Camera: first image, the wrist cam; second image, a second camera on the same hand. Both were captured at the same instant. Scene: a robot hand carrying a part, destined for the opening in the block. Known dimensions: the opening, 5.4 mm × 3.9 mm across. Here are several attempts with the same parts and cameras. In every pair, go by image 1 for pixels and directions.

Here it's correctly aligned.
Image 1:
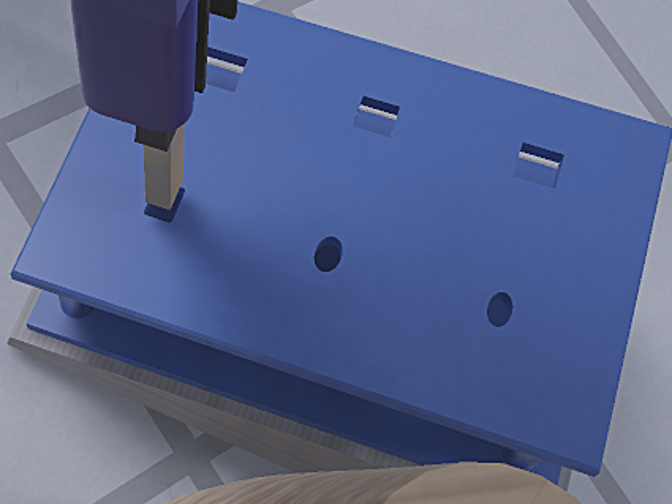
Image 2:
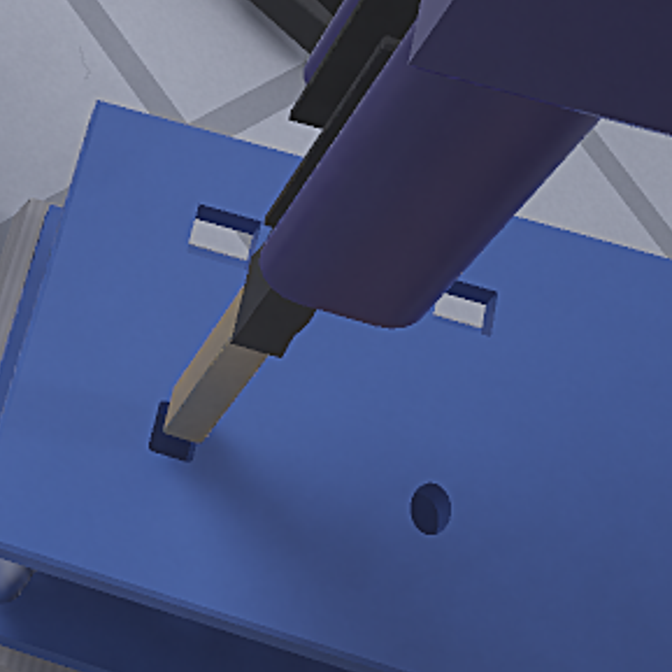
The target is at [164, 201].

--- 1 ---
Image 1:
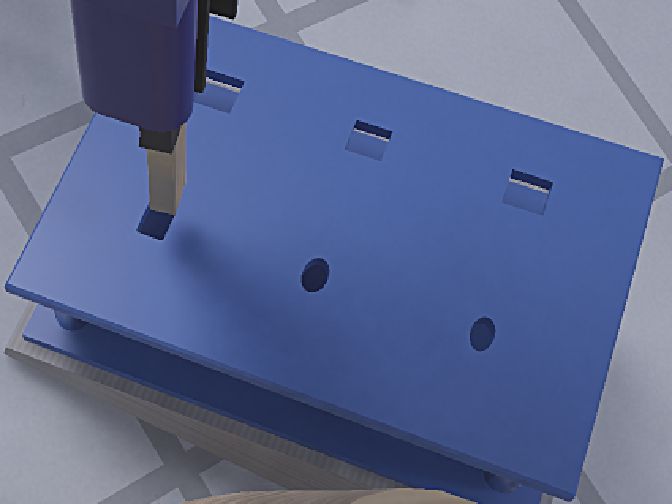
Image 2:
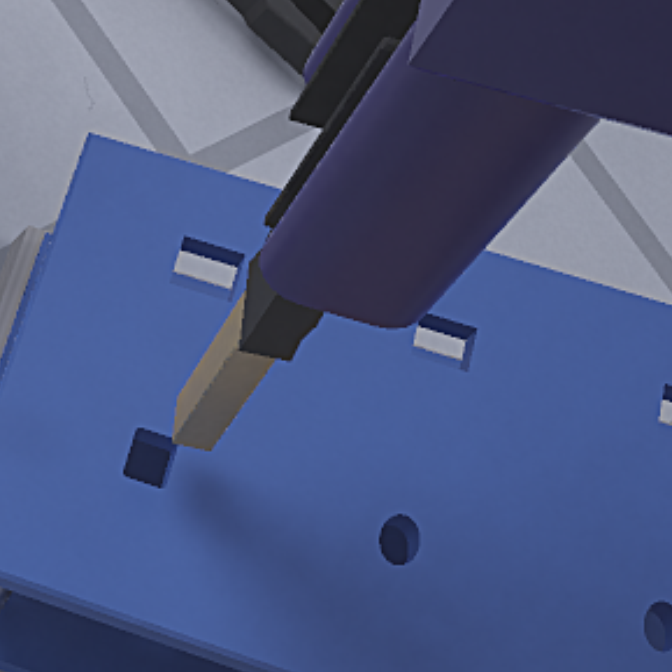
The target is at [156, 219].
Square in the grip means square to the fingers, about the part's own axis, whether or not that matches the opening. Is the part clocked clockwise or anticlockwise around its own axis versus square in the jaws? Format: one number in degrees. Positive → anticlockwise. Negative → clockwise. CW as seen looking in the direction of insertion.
+5

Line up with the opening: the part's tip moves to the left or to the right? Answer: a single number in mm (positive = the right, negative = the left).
-2

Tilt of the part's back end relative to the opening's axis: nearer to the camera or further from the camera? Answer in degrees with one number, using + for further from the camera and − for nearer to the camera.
+1
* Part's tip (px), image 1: [167, 196]
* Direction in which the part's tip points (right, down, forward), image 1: [0.02, 0.41, 0.91]

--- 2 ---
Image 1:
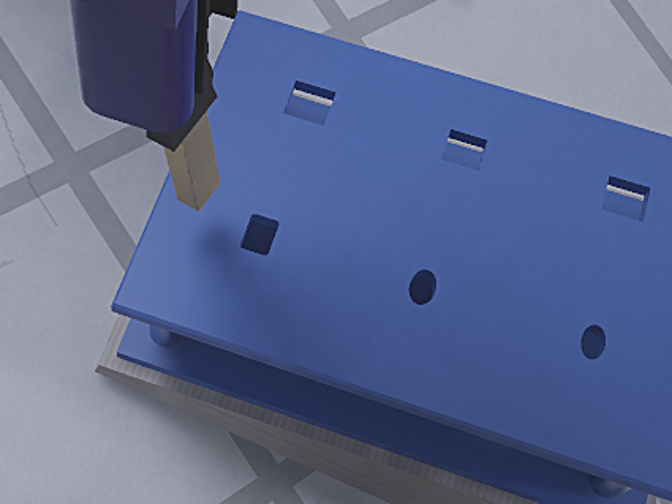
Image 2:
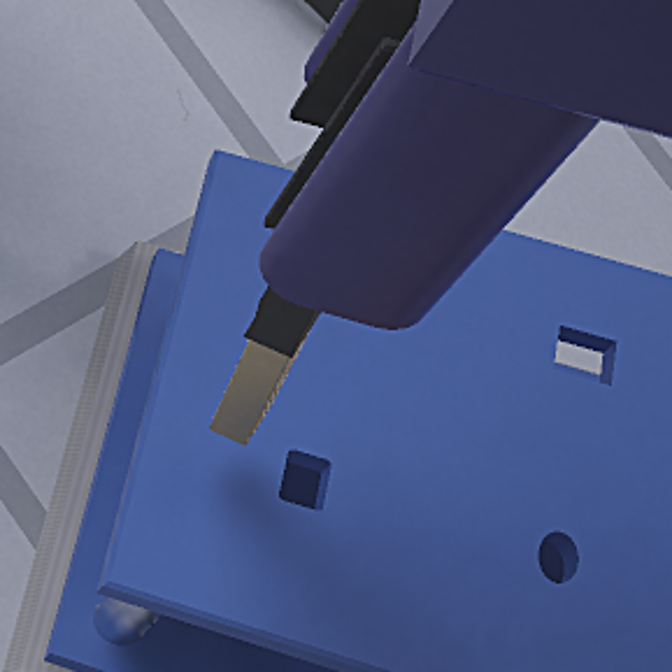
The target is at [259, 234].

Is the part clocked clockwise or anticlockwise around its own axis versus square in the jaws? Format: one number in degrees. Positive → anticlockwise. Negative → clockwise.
-16

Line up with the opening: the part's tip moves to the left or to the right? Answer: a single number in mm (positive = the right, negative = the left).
+8
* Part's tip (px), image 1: [199, 191]
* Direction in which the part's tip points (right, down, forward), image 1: [0.15, 0.39, 0.91]

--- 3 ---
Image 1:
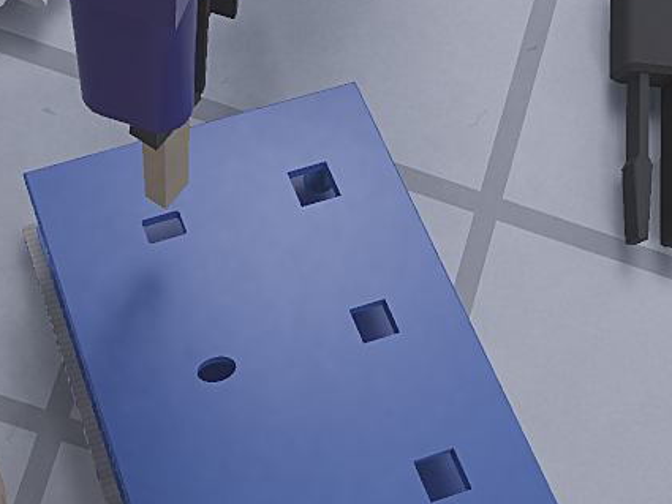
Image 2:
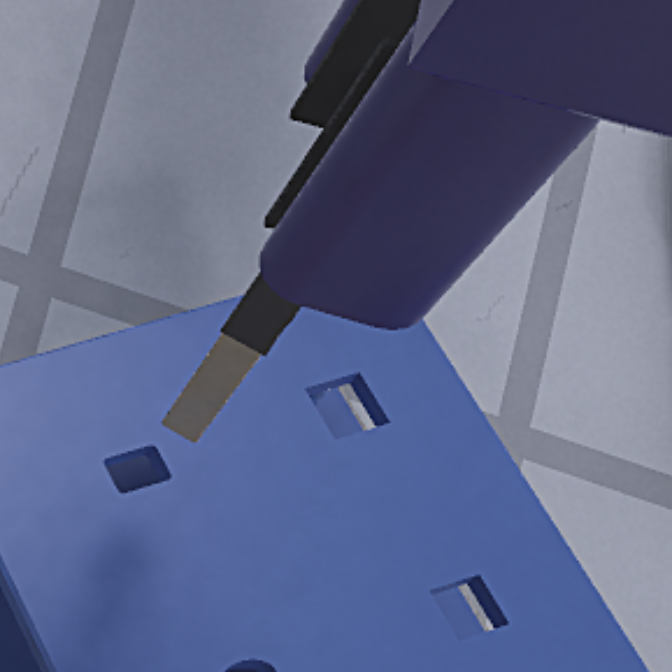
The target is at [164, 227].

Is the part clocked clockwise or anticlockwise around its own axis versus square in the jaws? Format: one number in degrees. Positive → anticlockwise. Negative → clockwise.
-16

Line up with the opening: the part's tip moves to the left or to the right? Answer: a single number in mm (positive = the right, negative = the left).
0

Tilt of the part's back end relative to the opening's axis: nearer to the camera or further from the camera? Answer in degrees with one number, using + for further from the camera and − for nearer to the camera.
0
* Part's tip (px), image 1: [167, 190]
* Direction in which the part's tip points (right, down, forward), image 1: [0.01, 0.38, 0.93]
